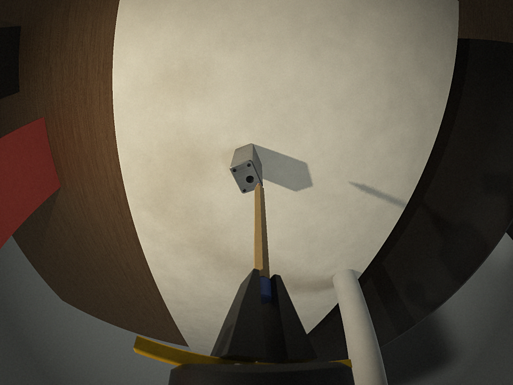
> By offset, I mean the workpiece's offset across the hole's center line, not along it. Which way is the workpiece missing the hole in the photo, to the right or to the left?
It's missing it to the right.
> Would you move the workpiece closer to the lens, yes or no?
No
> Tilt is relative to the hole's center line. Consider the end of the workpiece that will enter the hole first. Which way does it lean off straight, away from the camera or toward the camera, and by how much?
Away from the camera, 2°
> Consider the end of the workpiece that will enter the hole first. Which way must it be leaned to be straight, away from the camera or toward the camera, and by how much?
Toward the camera, 2°
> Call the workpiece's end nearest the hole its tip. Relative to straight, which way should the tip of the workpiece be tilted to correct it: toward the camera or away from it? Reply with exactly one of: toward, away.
toward
